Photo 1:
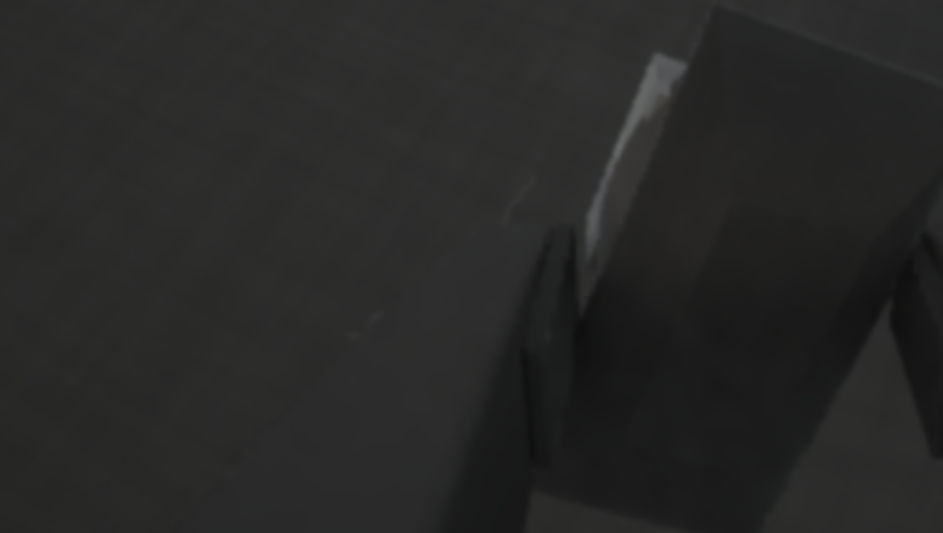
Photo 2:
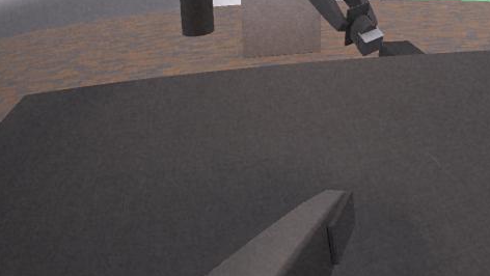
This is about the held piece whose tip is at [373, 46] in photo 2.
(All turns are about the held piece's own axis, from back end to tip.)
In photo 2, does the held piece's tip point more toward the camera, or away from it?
toward
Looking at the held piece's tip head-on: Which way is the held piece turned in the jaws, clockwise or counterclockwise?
counterclockwise
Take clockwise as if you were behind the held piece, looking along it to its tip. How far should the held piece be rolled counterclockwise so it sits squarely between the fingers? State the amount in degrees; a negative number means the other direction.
23
